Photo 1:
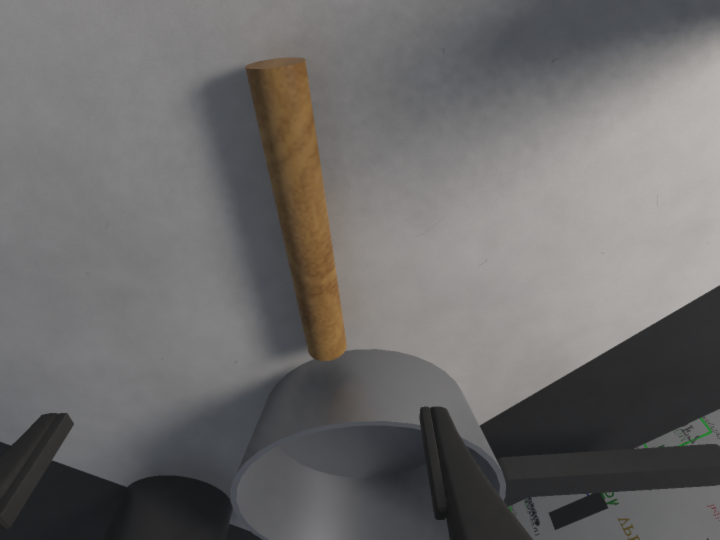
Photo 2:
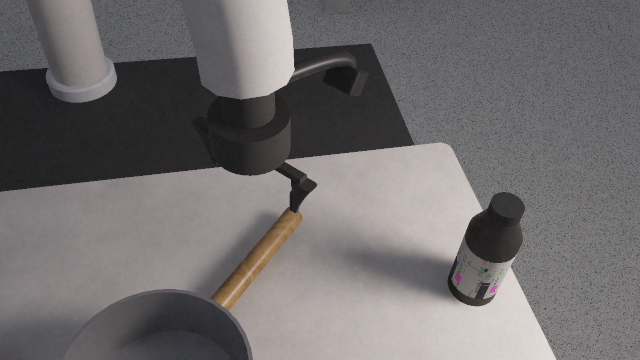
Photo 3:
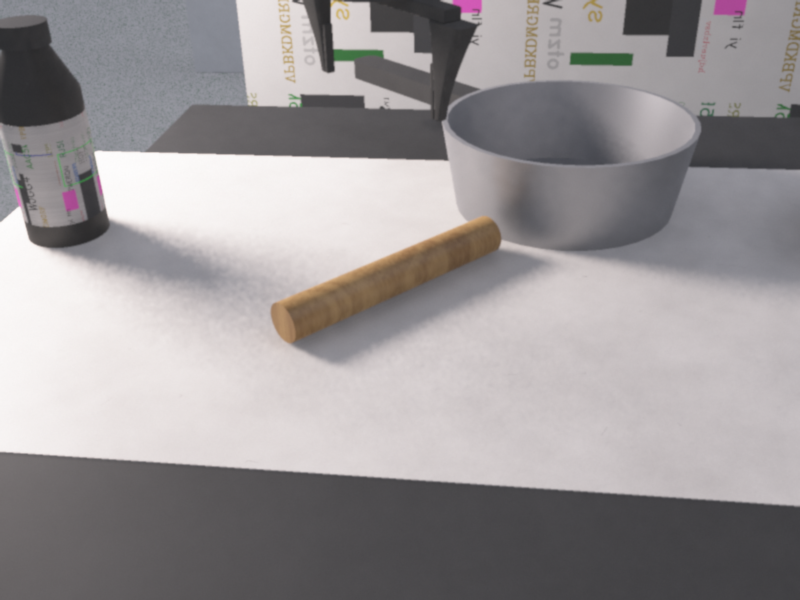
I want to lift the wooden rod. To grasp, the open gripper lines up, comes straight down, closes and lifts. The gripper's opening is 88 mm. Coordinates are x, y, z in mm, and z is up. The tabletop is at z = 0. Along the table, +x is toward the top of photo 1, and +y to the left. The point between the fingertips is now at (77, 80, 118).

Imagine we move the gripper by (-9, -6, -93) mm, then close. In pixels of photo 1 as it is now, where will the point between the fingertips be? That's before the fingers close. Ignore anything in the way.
(306, 249)

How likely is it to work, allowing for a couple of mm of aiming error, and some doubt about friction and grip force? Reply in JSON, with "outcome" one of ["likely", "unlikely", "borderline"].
{"outcome": "unlikely"}
